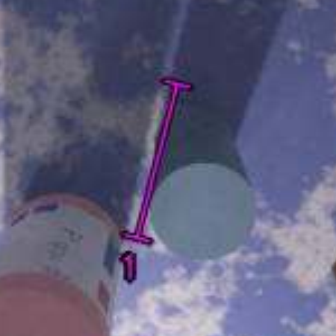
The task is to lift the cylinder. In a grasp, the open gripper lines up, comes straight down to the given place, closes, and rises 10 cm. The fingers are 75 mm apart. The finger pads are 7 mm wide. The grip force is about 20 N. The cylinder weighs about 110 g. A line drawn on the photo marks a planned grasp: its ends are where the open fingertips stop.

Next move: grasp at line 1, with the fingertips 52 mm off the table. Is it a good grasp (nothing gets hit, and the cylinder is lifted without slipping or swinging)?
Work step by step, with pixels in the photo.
Open fingertips: [137, 237] and [177, 84]
Way in: clear.
The fingers overlap it by 45 mm from their tips.
They only catch its edge, so the first finger pushes it aside.
Answer: No
